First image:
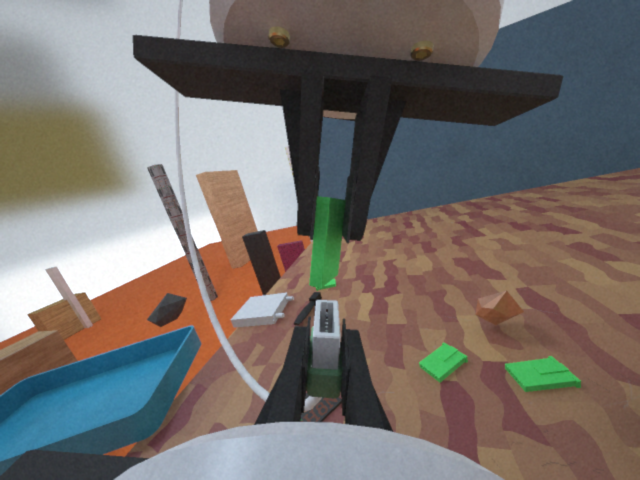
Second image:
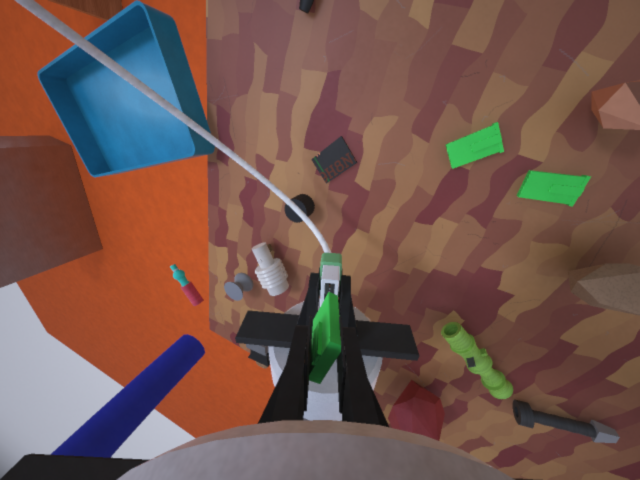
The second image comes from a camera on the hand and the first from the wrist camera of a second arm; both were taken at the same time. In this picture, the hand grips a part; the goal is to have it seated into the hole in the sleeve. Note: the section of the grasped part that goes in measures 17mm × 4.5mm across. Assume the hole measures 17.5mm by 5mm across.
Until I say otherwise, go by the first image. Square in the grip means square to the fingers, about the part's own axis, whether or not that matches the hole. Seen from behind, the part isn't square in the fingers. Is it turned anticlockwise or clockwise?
clockwise
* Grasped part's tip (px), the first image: (324, 280)
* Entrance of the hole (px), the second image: (329, 297)
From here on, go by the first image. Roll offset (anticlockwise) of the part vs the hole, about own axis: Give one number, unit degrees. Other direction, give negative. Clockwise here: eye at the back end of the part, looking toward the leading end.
-22
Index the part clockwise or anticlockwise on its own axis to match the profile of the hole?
Anticlockwise
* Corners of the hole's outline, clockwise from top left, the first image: (320, 301), (333, 302), (334, 333), (318, 332)
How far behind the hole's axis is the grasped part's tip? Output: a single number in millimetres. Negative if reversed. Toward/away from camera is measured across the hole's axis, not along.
4.1
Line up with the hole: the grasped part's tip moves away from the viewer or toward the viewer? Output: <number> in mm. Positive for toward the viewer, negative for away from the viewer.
4.1
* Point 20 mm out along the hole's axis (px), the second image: (326, 329)
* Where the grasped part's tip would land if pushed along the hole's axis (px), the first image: (323, 308)
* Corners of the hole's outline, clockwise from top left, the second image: (324, 282), (335, 283), (332, 310), (323, 309)
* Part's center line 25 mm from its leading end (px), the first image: (331, 209)
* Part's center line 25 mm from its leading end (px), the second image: (324, 354)
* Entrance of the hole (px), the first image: (327, 315)
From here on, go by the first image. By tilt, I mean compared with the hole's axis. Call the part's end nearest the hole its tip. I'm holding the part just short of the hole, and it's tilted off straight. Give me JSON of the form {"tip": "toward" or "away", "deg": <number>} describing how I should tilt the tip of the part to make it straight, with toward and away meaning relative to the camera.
{"tip": "away", "deg": 7}
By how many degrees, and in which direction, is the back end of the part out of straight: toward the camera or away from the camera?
7°, away from the camera
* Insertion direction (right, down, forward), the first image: [-0.04, 0.96, 0.29]
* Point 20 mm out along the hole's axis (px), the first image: (329, 263)
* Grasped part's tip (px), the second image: (325, 307)
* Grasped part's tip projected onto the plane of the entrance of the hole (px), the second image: (326, 290)
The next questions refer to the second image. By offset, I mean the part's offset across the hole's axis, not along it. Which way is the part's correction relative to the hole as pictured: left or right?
Right
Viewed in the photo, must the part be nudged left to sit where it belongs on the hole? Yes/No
No
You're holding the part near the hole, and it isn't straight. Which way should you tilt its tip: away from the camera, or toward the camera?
toward
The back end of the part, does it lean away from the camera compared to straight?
No
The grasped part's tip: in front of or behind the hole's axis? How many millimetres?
In front, 4.1 mm
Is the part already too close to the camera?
Yes
